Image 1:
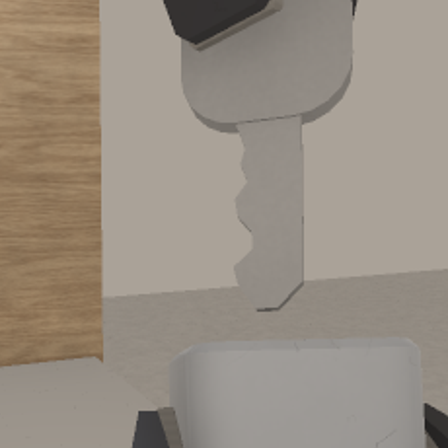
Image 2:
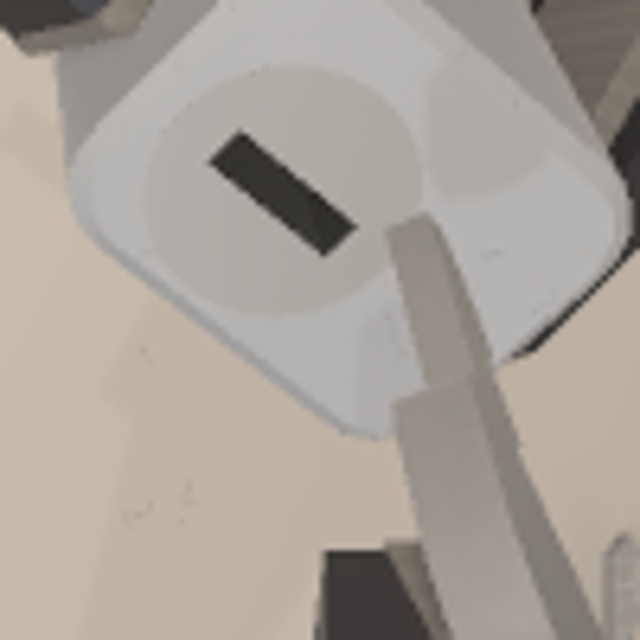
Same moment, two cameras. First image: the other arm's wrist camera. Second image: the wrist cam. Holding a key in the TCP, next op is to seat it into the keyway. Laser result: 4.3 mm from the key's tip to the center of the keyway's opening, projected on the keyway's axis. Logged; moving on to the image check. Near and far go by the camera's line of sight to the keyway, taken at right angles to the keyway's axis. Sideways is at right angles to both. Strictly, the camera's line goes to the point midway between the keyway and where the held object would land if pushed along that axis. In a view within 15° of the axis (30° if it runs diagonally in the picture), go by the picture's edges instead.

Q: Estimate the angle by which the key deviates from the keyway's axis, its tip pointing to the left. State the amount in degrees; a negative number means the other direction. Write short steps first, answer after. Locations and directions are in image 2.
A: Tip at [430, 258]
20 mm back along its center line: [493, 480]
If it were straight, that would be at [514, 484]
The difference has a component of 17.9 px to the left
At about 23.87 px/mm, that's 17.9 / 23.87 = 0.7 mm
Its tail end leans asin(0.7 / 20) = 2° that way, so its tip points to the right
=> -2
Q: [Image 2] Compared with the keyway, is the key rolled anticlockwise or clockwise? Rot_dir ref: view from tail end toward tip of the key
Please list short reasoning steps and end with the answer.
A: Across its tip, its midline runs from [409, 267] to [450, 250]
Matched to the keyway, that would run from [414, 273] to [446, 244]
So it's rolled about 21° clockwise
=> Clockwise
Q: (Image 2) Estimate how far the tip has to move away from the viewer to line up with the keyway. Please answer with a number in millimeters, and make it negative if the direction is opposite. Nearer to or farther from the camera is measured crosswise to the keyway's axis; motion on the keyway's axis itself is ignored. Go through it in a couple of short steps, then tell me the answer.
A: Image 2: tip at [430, 258], keyway at [282, 194]
Image 1: tip at [267, 309], keyway at [311, 348]
Let g be the gap along the axis, d the offset away from image 2's camera, and s the offset to the right in image 2
s ≈ 6.0 mm
In image 2 it looks 5.1 mm out along the axis: 0.47 g + 0.88 d - 0.05 s = 5.1
In image 1 it looks 4.7 mm out along the axis: 1.0 g - 0.01 d + 0.08 s = 4.7
Solving: g = 4.3 mm, d = 3.9 mm
=> -3.9
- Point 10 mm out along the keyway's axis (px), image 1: [307, 266]
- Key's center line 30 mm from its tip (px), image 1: [265, 62]
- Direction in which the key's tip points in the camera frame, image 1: [-0.01, 1.00, -0.09]
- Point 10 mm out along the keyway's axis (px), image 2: [309, 291]
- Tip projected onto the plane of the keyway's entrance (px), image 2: [415, 218]
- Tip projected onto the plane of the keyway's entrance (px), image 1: [268, 346]
